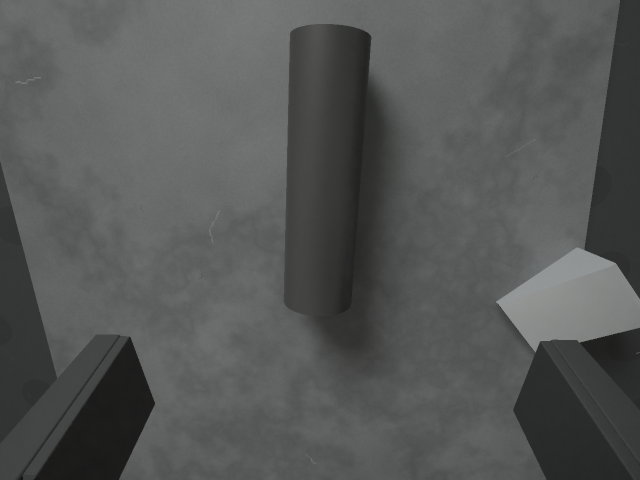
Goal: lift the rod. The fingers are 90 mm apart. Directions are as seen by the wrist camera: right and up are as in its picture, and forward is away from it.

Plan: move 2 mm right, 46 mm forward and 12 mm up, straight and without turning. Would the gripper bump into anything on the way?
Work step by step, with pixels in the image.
Path of the gripper's tip: [331, 373] to [331, 294]
Height above the table: 80 mm to 33 mm
Nothing is in the way.
Answer: No

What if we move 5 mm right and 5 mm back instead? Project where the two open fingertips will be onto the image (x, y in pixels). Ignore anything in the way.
[154, 379] and [560, 386]

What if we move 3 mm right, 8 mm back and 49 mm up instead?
[141, 158] and [562, 156]
